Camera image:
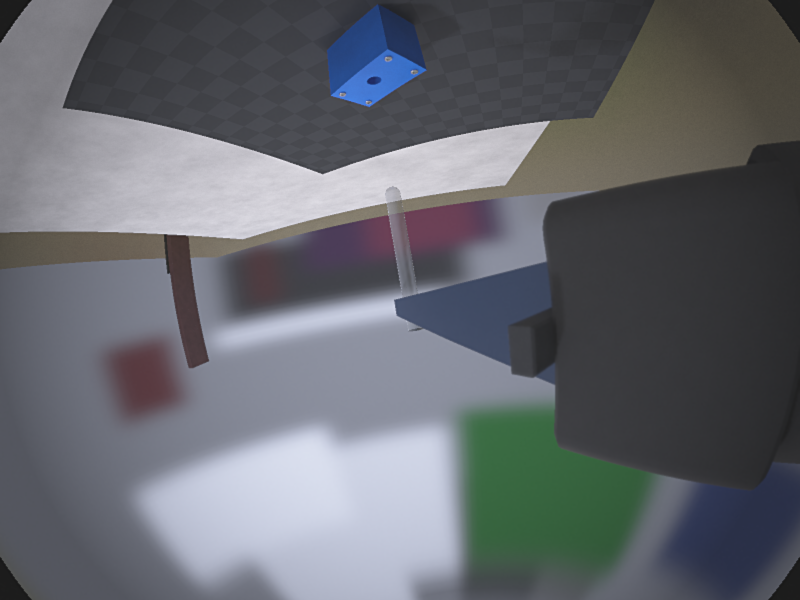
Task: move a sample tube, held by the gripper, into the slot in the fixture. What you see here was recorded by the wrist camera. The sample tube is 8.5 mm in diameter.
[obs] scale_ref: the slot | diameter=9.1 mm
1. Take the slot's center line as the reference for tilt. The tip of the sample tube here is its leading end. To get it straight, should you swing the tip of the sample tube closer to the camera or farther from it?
closer
